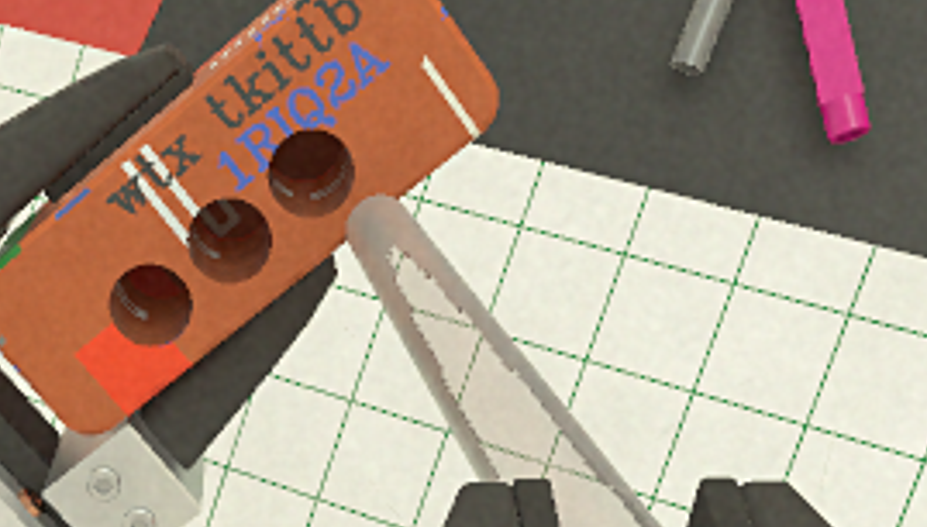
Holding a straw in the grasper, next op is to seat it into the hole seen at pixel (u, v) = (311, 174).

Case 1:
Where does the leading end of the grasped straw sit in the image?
[379, 229]
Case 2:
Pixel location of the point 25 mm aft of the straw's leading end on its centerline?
[407, 271]
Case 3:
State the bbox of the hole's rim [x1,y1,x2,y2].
[267, 128, 354, 218]
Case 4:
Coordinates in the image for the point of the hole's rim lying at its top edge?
[312, 128]
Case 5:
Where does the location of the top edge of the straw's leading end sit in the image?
[380, 195]
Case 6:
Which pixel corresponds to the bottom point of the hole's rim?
[310, 218]
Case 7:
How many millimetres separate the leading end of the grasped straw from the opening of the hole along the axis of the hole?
Hard to tell when looking along the axis: roughly 0 to 19 mm. A look from the side would settle it.
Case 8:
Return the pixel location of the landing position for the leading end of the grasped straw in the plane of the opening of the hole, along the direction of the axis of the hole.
[378, 227]
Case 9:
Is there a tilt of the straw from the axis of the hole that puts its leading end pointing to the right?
no
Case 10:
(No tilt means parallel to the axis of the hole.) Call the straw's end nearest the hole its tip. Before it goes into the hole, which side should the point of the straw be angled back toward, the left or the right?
It should be angled back toward the right.
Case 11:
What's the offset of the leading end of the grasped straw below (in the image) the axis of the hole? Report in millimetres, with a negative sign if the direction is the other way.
6.9
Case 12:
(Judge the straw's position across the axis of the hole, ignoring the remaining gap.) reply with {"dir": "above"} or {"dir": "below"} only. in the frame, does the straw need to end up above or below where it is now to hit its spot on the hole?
{"dir": "above"}
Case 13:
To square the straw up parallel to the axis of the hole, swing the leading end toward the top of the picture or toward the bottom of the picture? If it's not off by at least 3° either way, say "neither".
neither
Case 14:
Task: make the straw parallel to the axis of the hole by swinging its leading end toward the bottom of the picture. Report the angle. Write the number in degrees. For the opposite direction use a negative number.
0
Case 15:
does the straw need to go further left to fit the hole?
yes
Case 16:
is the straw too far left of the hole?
no
